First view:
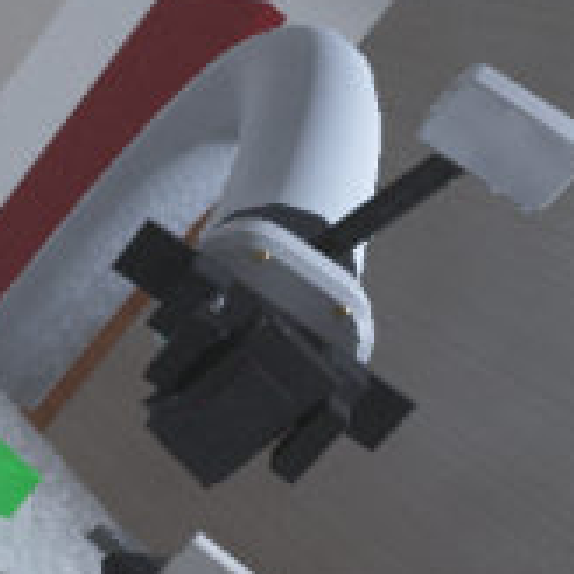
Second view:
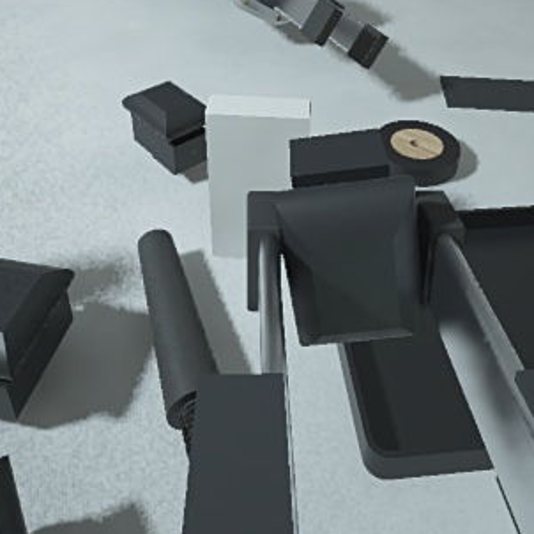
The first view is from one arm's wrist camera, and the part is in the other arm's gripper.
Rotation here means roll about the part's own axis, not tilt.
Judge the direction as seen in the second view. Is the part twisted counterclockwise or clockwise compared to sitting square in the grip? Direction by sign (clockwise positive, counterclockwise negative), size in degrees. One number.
-10
